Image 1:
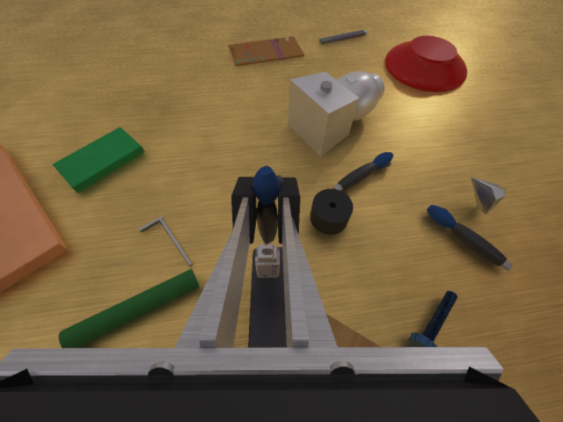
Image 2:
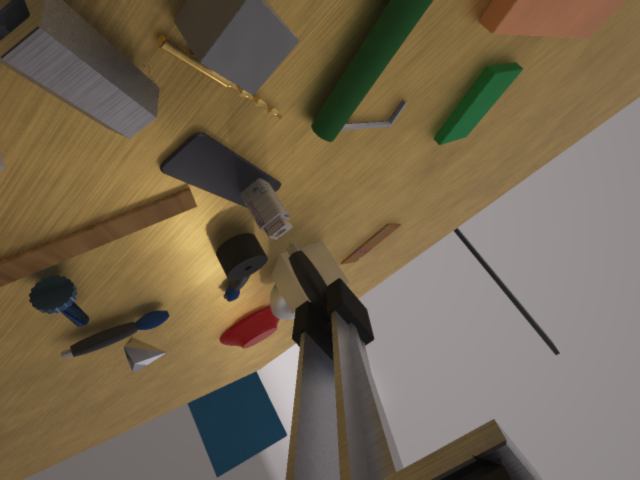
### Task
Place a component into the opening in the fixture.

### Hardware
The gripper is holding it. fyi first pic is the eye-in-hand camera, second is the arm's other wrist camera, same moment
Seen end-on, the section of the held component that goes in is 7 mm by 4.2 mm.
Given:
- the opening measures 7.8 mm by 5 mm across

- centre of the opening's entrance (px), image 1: [267, 251]
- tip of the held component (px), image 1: [268, 241]
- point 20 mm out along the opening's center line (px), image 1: [266, 238]
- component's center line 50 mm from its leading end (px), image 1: [266, 199]
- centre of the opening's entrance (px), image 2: [280, 232]
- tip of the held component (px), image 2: [290, 246]
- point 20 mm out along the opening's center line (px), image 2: [297, 260]
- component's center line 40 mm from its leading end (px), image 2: [325, 305]
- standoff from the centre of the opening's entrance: 9.2 mm
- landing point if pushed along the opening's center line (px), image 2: [282, 233]
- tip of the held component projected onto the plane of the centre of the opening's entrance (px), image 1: [268, 247]
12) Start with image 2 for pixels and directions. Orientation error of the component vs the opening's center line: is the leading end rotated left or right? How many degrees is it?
0°
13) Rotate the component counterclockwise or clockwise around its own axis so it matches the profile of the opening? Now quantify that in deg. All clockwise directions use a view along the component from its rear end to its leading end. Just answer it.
clockwise, 27°
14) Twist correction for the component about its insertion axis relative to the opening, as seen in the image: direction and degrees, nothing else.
clockwise 27°
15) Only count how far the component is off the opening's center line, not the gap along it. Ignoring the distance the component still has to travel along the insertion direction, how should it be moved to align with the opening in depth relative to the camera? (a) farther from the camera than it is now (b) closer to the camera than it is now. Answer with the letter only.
b
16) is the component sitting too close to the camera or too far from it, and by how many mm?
too far from the camera, 3.2 mm
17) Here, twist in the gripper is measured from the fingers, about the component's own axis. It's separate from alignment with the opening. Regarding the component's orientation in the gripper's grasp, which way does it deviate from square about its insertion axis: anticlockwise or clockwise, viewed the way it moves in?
Anticlockwise
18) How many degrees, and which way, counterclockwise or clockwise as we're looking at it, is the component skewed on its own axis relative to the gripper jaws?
27 degrees counterclockwise
